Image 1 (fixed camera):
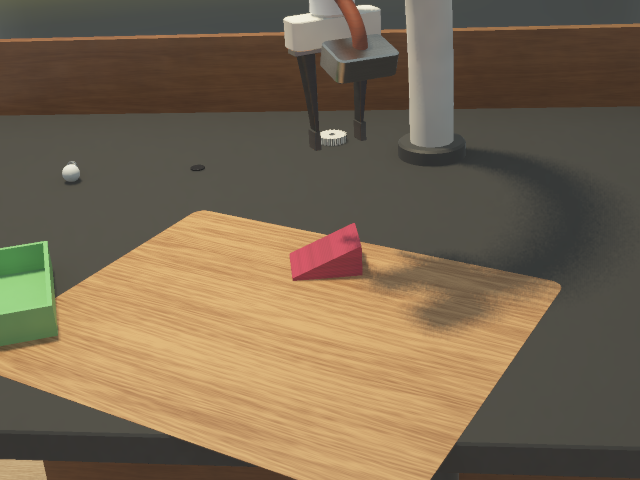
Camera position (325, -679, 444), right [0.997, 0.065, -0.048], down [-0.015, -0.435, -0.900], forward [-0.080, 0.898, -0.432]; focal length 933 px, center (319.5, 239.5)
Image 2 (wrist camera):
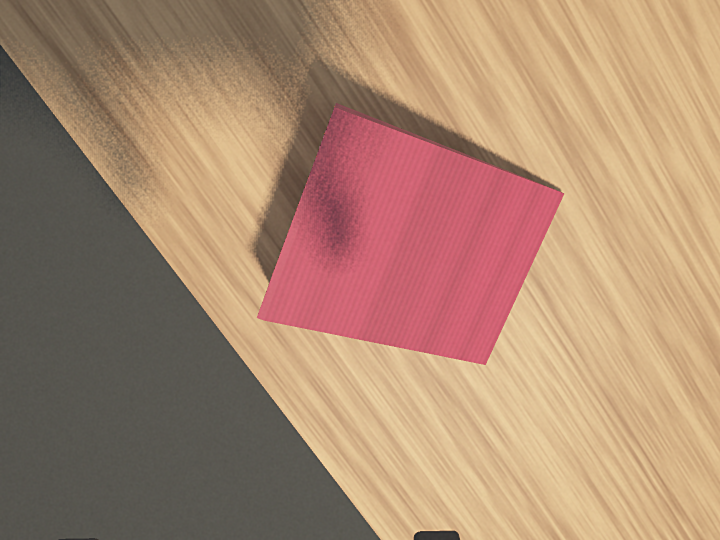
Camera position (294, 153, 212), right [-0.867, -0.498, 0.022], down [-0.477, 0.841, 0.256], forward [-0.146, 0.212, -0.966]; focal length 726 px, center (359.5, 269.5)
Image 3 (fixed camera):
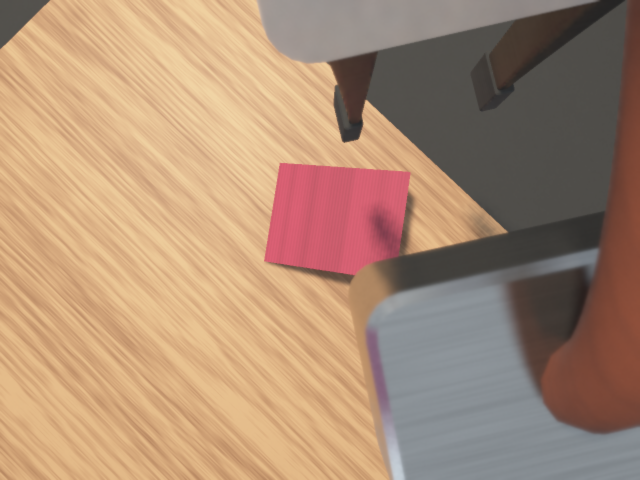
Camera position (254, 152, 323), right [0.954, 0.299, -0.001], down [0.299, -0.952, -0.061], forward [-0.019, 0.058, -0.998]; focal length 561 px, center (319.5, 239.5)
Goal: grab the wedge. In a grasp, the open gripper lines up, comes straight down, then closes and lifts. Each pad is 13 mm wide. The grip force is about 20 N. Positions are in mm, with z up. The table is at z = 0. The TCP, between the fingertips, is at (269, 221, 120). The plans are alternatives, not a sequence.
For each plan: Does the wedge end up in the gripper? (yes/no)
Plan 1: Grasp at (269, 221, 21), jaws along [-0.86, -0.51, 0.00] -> no
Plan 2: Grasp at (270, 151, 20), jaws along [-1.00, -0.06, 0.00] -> no
